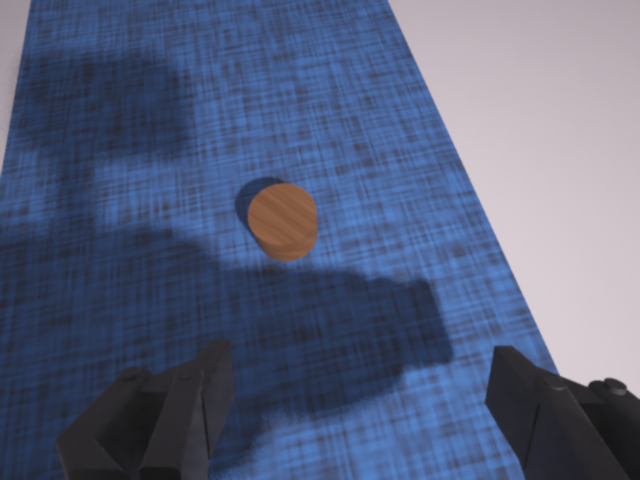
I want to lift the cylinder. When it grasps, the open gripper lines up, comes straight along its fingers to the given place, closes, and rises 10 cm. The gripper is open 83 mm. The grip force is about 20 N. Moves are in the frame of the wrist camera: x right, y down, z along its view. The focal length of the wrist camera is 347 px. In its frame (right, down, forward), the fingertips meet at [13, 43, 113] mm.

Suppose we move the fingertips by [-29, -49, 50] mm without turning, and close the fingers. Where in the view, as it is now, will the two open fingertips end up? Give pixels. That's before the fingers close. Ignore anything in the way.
[198, 225] and [375, 227]

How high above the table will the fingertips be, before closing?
15 mm

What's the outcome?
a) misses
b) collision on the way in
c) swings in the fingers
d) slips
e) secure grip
e

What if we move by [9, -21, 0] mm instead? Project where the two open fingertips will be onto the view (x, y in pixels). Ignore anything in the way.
[260, 304] and [518, 309]

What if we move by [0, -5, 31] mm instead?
[251, 328] and [451, 332]

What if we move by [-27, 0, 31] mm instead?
[186, 341] and [386, 346]

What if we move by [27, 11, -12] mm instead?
[314, 421] and [604, 429]
